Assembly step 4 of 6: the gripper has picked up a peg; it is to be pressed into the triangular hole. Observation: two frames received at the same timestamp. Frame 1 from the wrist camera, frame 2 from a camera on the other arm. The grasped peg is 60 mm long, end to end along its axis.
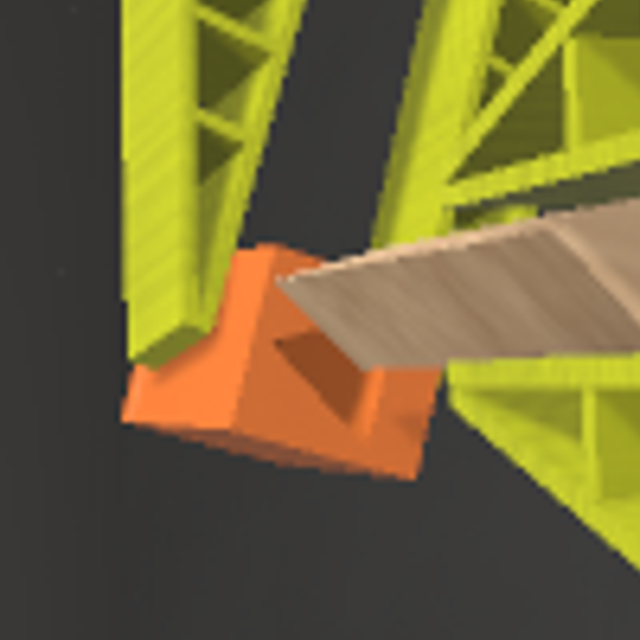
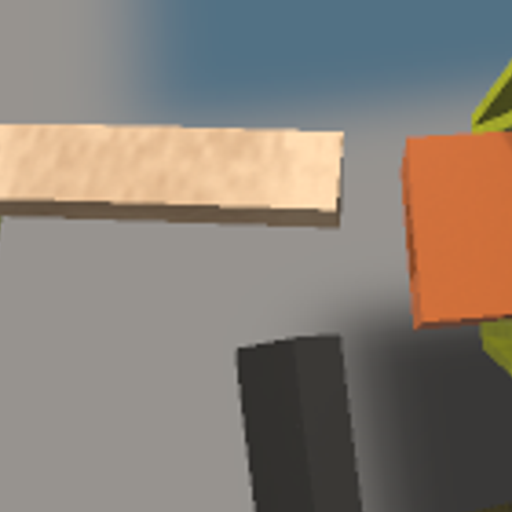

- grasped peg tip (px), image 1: [342, 299]
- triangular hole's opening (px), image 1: [346, 364]
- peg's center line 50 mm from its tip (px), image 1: [577, 267]
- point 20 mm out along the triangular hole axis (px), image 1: [444, 364]
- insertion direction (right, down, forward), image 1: [-0.51, 0.02, 0.86]
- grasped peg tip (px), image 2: [340, 190]
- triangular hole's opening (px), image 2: [410, 240]
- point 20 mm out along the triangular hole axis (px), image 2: [243, 252]
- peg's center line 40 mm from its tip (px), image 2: [12, 179]
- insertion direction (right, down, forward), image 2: [0.98, -0.08, 0.15]
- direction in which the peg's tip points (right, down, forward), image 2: [0.99, 0.04, 0.12]
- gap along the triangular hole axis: 0.0079 m
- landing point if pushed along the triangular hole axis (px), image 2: [408, 185]
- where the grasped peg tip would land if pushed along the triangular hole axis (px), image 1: [307, 301]
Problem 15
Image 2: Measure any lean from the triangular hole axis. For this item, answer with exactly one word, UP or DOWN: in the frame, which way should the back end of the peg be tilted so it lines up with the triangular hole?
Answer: DOWN
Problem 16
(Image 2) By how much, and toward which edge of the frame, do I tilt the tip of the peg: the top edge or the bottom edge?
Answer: 6° toward the top edge
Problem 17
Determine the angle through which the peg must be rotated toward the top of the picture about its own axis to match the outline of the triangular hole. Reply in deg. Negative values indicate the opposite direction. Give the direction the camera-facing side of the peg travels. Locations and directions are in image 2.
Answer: -1
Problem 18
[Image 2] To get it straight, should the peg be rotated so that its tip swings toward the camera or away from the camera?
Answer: Away from the camera
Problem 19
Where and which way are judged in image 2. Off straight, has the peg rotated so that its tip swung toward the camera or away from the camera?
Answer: Toward the camera
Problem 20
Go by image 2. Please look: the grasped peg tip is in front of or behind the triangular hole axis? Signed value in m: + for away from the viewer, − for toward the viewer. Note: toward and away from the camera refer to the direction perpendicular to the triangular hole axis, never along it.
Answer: -0.0039
